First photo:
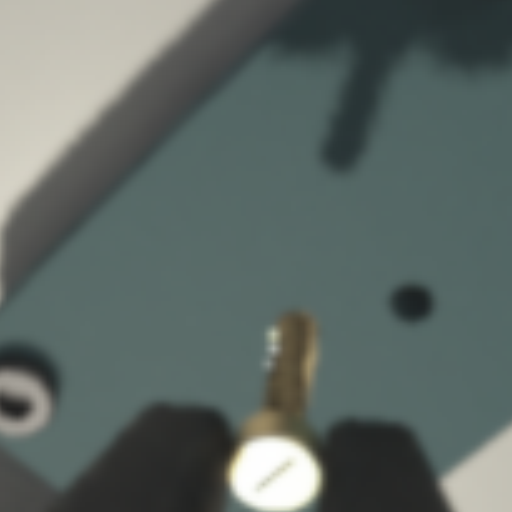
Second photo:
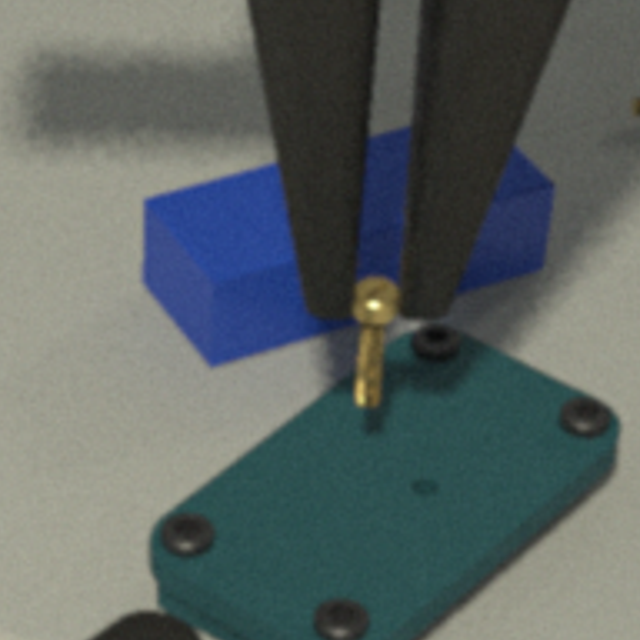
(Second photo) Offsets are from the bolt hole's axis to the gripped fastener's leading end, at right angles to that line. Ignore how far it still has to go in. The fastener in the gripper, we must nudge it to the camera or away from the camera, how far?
To the camera, 3 mm.
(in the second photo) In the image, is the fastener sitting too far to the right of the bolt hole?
No
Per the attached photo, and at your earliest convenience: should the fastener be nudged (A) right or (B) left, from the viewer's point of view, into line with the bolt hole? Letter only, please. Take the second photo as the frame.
A
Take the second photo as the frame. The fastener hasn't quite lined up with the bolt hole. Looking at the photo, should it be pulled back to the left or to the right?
It should be pulled back to the right.
